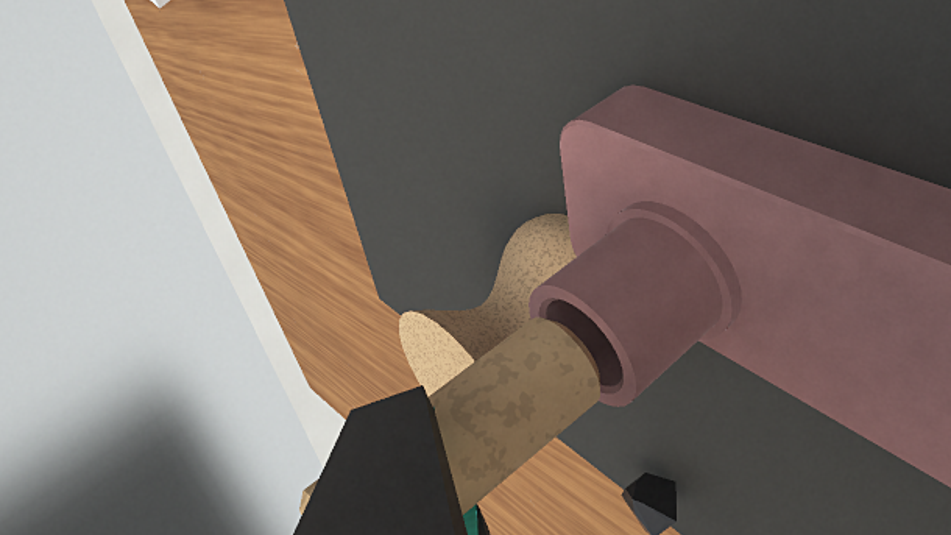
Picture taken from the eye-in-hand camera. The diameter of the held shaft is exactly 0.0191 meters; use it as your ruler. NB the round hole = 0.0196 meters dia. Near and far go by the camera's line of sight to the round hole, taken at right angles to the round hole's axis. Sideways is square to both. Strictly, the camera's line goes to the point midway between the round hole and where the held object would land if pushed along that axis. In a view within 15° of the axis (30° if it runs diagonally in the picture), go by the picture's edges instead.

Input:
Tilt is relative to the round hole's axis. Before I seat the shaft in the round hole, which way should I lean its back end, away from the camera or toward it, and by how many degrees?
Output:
Toward the camera, by 2 degrees.
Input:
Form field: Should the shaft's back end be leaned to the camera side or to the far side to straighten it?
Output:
The back end should be leaned 2° to the camera side.
